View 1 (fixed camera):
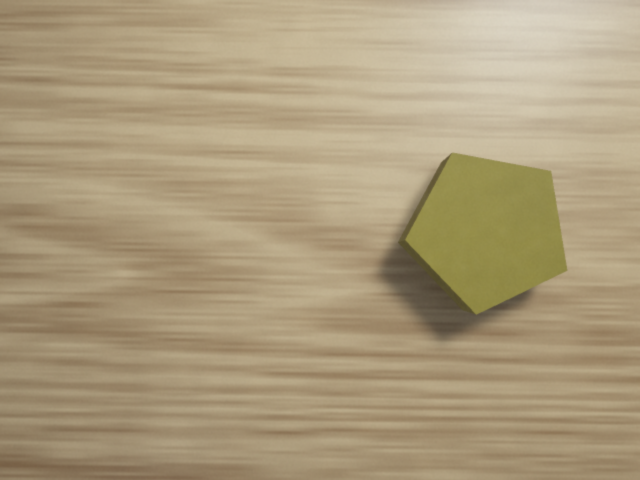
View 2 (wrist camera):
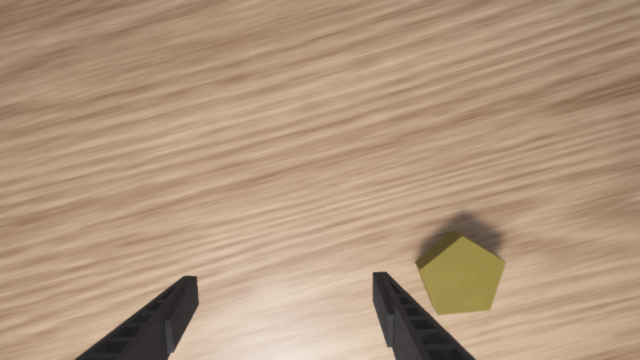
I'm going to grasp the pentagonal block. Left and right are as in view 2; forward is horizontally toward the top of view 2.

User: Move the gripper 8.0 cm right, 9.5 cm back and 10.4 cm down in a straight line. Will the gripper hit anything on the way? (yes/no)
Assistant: no
